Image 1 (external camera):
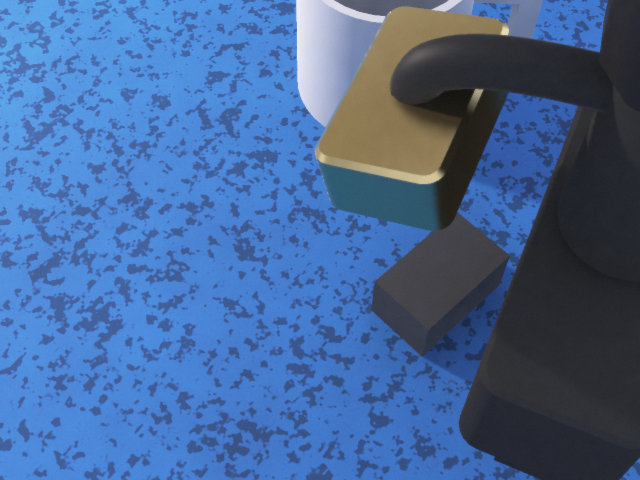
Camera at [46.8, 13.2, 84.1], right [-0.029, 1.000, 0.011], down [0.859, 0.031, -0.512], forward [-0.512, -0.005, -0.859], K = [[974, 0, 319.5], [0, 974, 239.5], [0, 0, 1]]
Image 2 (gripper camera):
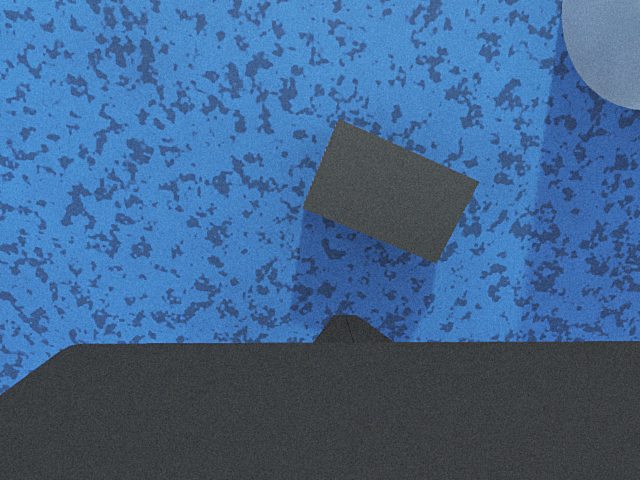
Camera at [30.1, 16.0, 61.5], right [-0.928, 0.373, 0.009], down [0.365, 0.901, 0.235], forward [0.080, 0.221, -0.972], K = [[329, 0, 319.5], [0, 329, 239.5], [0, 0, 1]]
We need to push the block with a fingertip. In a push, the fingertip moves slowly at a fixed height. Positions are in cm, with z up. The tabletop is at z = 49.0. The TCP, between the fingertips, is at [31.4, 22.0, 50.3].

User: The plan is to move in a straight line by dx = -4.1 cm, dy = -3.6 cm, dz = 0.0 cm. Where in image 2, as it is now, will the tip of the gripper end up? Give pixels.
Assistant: [417, 197]

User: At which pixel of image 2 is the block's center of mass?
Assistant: [382, 191]

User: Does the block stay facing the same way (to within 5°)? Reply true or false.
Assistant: false
